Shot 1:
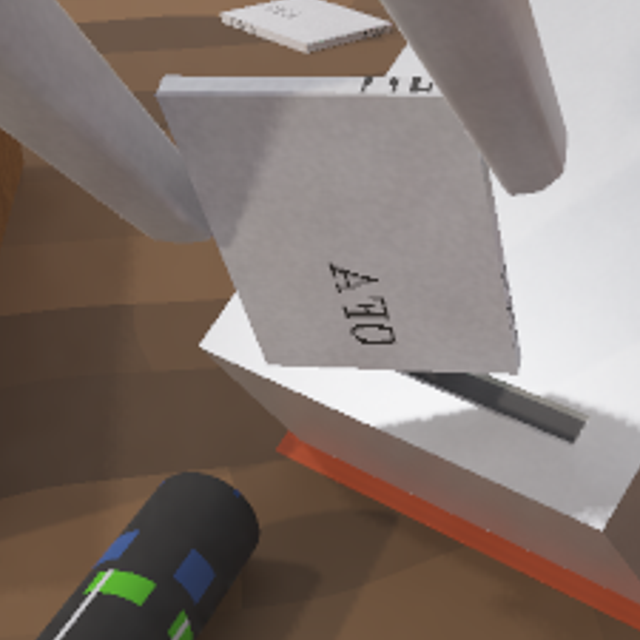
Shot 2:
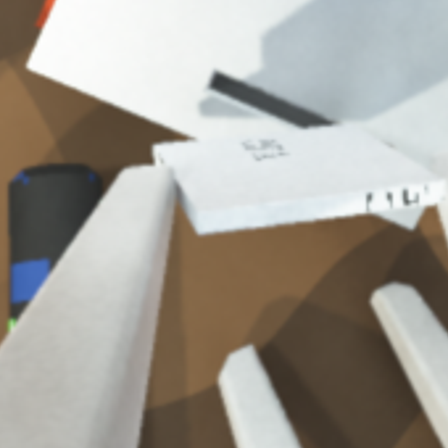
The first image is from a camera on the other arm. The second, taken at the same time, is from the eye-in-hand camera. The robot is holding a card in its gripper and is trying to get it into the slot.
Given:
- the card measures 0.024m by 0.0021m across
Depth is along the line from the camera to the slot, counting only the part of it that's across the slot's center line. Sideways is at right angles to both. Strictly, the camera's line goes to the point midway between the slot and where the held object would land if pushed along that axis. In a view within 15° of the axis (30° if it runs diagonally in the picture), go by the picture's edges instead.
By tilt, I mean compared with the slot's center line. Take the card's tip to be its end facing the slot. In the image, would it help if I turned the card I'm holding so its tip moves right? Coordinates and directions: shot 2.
Yes
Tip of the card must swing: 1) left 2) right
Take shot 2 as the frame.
2
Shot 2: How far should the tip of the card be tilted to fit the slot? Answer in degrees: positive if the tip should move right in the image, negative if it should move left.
+13°
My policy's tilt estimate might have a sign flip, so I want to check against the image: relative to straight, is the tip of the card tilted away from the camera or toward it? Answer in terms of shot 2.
The tip is tilted away from the camera.
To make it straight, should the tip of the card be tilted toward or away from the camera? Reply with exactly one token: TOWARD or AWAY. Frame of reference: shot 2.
TOWARD
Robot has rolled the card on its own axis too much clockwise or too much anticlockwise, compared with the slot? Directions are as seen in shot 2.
anticlockwise
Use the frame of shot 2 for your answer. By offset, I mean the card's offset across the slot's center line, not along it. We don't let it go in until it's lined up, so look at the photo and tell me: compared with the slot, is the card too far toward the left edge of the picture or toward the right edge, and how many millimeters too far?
Toward the left edge, 5.6 mm
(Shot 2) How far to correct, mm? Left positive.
-5.6 mm
